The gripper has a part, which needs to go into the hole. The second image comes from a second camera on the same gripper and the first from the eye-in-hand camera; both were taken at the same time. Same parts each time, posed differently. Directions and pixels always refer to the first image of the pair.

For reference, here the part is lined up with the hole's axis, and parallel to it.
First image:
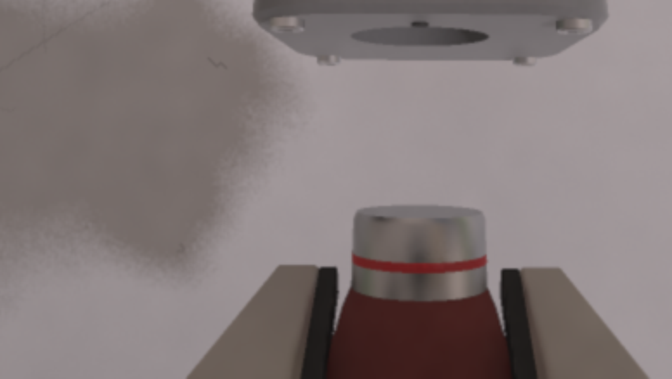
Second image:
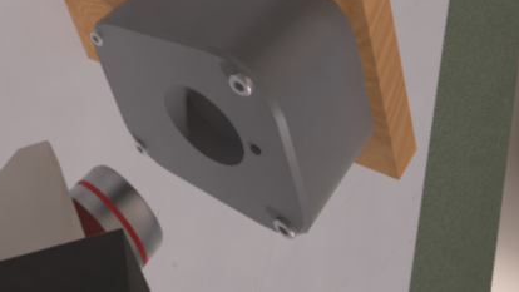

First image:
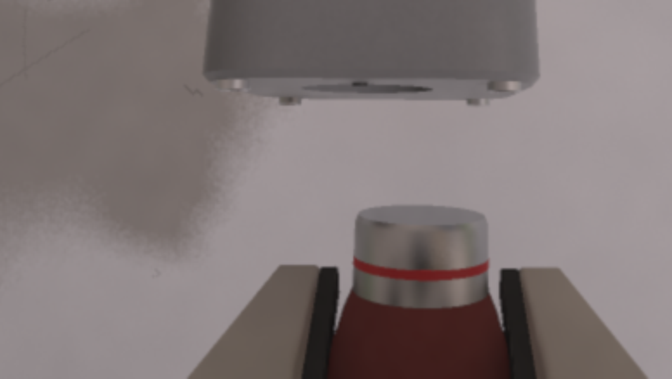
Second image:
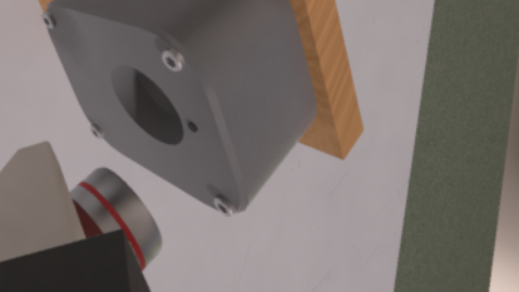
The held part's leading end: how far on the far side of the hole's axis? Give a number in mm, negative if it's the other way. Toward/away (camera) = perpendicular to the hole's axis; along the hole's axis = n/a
-7
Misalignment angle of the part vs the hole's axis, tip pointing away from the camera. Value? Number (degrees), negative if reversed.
-3
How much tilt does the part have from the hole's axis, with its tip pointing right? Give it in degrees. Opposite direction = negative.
+1
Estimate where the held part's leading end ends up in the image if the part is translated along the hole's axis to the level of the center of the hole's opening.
(421,85)
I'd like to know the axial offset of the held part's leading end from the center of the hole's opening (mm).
16

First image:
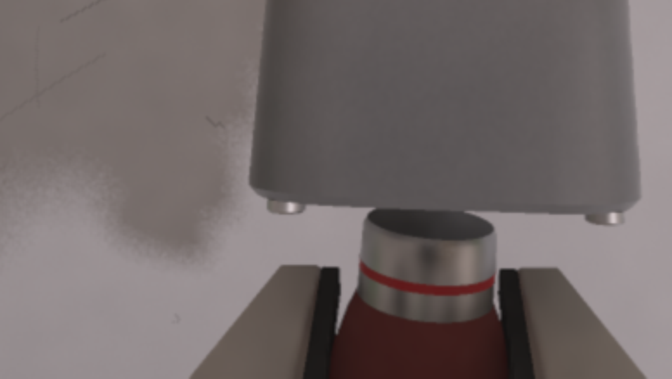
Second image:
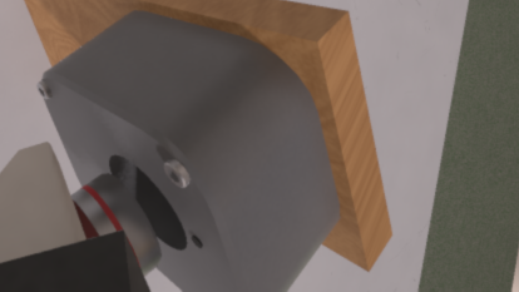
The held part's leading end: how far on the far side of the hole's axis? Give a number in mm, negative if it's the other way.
0
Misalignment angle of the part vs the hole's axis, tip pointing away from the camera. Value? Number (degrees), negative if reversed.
-5
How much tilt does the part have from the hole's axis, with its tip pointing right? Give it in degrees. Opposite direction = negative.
+3
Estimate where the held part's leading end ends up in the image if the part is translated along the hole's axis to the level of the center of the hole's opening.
(431,188)
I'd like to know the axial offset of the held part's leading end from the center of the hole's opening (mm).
4

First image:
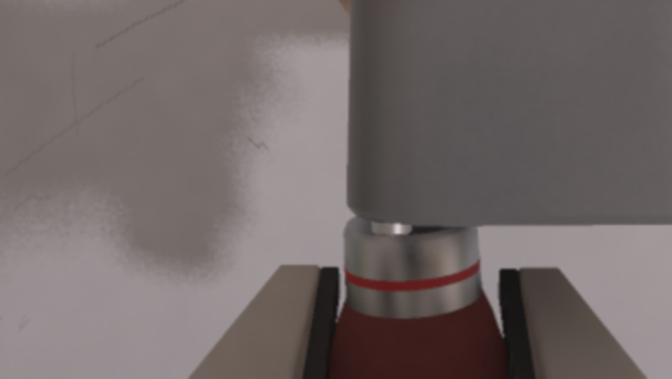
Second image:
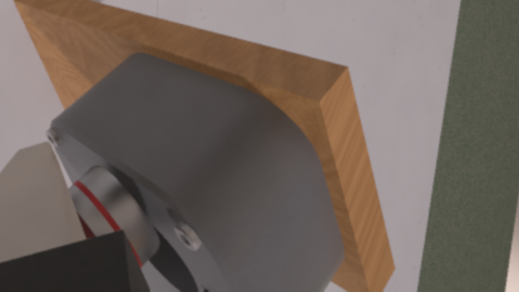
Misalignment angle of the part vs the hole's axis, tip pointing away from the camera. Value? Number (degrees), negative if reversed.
-5
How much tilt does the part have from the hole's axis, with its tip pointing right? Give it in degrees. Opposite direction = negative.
-3
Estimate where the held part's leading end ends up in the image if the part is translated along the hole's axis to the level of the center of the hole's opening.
(409,204)
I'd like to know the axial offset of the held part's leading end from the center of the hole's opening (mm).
2
